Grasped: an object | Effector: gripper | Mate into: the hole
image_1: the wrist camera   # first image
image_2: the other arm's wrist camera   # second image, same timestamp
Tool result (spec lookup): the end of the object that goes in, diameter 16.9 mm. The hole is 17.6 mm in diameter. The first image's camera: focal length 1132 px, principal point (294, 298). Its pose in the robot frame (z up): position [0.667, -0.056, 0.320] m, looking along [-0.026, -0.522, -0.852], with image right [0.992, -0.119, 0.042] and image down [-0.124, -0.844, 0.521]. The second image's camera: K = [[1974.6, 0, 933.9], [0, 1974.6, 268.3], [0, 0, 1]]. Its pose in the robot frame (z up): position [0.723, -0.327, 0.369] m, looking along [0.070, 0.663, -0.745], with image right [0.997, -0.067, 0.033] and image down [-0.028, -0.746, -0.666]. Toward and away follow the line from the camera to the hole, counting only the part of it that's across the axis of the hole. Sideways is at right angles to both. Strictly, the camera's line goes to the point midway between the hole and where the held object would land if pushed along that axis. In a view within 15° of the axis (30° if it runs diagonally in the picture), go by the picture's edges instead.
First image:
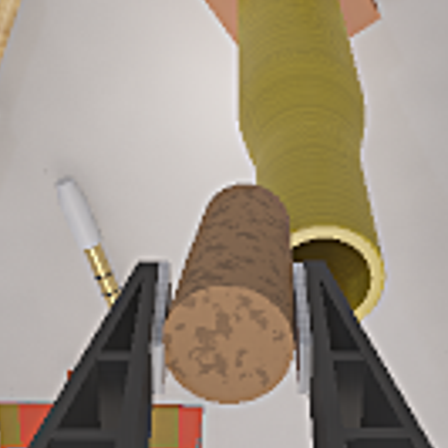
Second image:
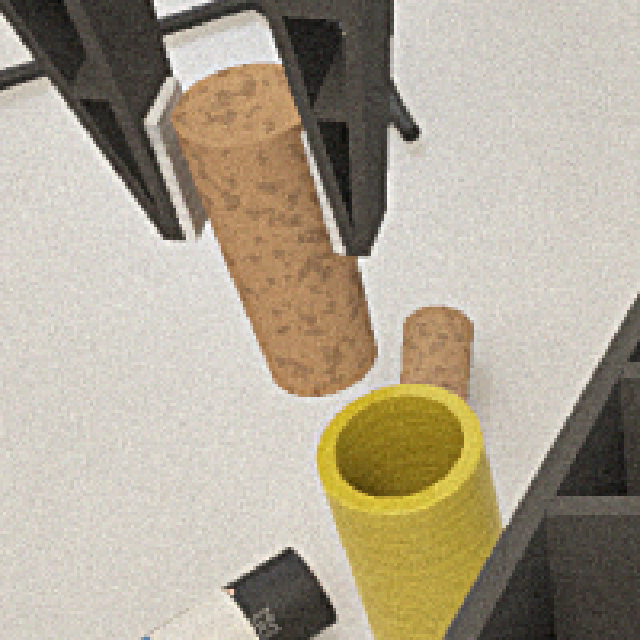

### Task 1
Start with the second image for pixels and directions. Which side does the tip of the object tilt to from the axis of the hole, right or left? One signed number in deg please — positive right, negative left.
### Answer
0

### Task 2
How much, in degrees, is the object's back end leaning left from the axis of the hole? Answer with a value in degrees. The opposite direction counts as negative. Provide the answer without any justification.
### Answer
0

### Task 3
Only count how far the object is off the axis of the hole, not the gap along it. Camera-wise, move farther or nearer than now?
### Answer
Nearer

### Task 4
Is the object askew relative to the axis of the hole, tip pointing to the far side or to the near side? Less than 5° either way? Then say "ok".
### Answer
near side

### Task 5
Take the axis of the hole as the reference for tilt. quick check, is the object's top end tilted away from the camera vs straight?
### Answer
yes
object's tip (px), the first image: (246, 224)
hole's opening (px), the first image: (322, 281)
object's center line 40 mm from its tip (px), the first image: (230, 328)
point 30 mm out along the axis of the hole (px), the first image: (334, 378)
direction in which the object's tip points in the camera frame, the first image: [0.02, -0.42, 0.91]
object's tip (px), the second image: (324, 360)
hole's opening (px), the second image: (399, 445)
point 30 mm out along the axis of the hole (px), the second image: (359, 304)
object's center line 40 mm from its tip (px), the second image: (254, 136)
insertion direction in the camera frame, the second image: [-0.03, 0.67, 0.75]
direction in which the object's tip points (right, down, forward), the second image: [0.02, 0.75, 0.66]
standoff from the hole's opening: 2.0 mm
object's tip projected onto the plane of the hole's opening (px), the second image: (327, 368)
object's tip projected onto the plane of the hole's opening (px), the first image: (246, 219)
